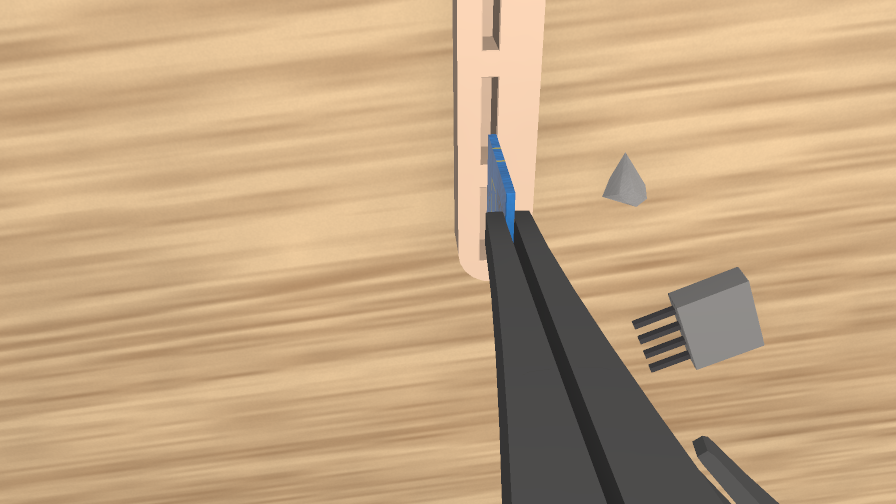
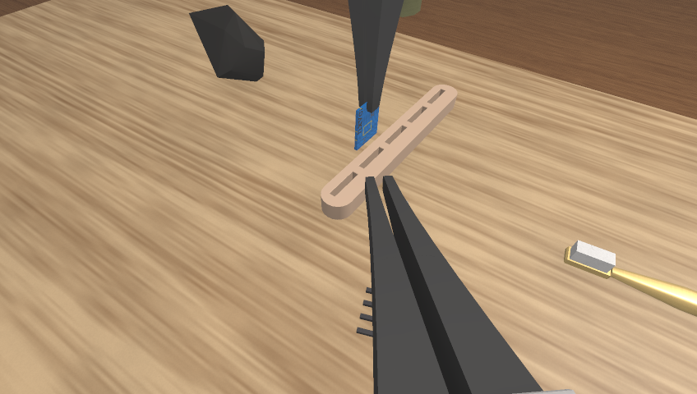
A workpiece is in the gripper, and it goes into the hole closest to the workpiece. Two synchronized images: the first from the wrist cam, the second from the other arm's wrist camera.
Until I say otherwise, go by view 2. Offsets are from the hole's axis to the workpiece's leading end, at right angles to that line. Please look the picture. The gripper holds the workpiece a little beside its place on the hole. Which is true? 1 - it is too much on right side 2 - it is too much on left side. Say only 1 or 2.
2

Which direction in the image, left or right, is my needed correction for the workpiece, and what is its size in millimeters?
Right, 5.1 mm

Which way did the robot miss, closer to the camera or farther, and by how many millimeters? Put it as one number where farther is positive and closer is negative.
-4.9 mm

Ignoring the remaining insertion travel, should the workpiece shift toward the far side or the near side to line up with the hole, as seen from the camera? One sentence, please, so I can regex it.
It should shift toward the far side.
